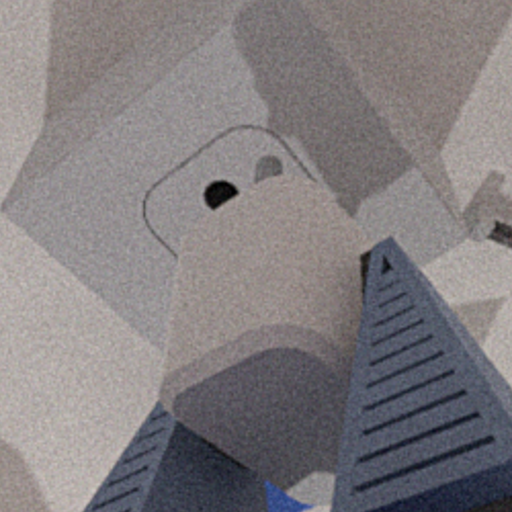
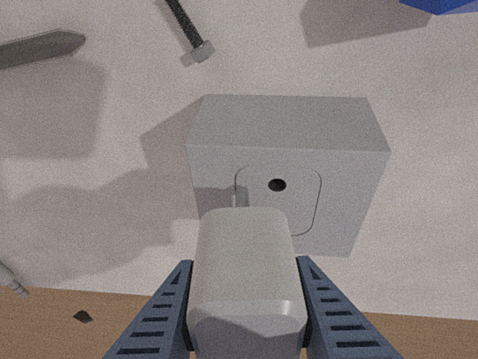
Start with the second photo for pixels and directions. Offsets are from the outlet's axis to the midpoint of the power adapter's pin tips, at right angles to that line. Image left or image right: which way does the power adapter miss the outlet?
Image left
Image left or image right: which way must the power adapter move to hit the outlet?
Image right
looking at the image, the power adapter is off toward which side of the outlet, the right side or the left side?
the left side
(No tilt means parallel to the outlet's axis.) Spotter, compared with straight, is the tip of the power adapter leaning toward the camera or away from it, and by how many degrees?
Away from the camera, 7°
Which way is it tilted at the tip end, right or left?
left
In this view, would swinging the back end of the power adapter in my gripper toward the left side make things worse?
No
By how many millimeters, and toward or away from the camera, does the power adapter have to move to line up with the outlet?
2 mm toward the camera.
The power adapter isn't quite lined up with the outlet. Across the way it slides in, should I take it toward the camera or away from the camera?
toward
